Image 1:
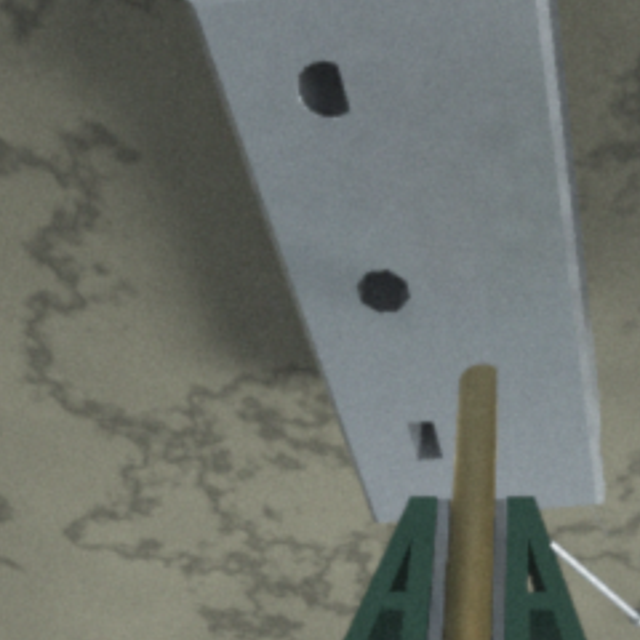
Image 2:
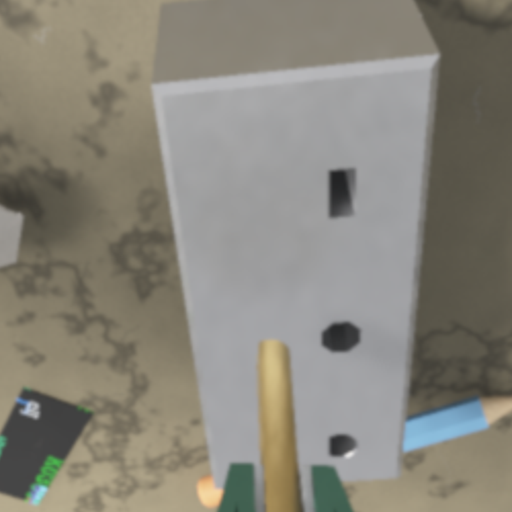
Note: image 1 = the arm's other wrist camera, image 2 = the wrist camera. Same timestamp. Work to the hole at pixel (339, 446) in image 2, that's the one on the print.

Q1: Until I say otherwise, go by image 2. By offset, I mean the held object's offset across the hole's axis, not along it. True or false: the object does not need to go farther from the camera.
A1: False
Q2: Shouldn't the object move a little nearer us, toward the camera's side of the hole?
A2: No
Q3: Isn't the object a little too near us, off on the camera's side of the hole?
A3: Yes
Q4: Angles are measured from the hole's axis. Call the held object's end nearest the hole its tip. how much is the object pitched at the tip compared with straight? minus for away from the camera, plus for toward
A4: +4°
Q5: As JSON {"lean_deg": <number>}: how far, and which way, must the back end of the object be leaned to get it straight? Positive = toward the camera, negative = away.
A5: {"lean_deg": 4}
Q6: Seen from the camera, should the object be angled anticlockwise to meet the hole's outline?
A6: Yes
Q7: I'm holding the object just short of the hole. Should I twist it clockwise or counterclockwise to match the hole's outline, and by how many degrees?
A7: Counterclockwise, 8 degrees.
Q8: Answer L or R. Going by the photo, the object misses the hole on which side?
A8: L
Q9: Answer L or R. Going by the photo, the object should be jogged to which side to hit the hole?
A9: R
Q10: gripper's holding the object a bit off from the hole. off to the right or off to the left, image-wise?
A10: to the left
